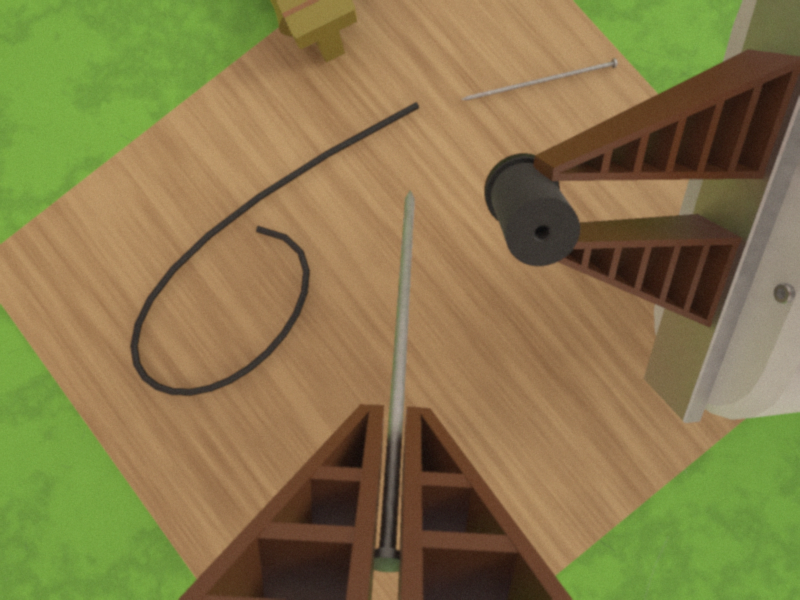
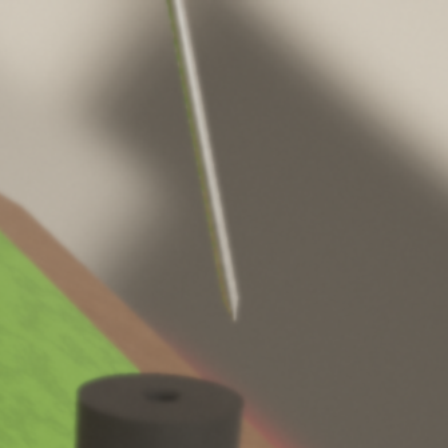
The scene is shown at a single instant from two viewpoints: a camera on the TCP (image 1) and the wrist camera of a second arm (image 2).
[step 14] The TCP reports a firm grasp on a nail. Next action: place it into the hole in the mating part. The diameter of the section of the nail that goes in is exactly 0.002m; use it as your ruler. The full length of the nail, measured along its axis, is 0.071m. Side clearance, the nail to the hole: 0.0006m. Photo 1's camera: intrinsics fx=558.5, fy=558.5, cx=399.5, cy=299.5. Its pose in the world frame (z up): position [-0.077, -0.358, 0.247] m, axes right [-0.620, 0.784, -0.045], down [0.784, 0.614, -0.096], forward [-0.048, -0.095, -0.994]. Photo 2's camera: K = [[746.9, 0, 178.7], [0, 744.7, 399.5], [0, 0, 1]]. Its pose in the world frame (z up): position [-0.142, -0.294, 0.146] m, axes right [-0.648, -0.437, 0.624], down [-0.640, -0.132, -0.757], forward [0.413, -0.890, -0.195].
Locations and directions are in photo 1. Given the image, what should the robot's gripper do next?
Swing the nail's tail end 5.9° to the right and 14.5° toward the viewer, pivoting on its tip. Shift the nail 23.3 mm to the right and 17.5 mm away from the viewer. Then push it straight in.
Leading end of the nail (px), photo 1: (410, 190)
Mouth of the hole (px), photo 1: (542, 233)
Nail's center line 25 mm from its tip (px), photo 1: (404, 275)
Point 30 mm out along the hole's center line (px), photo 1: (578, 304)
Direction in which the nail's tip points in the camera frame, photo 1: [0.05, -0.70, 0.71]
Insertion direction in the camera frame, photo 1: [0.03, -0.49, 0.87]
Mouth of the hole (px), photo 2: (160, 395)
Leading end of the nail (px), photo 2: (234, 321)
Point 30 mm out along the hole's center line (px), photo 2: (184, 37)
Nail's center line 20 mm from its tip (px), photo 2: (204, 159)
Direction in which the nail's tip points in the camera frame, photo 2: [0.20, 0.94, 0.28]
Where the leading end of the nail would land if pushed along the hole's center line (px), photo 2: (233, 336)
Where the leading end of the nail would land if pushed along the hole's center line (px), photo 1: (410, 187)
